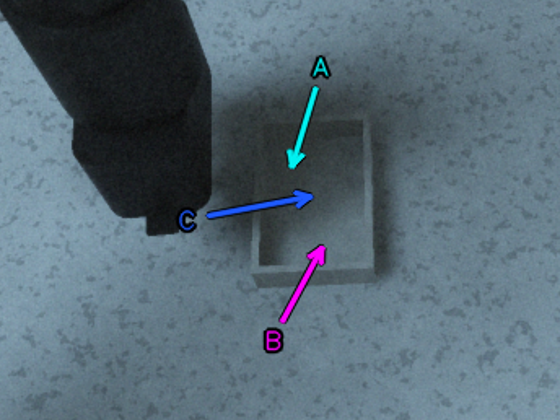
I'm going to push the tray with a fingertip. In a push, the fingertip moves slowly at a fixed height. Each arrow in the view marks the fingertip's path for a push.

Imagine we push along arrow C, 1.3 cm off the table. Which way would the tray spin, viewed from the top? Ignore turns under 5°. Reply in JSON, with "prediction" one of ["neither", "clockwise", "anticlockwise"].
{"prediction": "neither"}
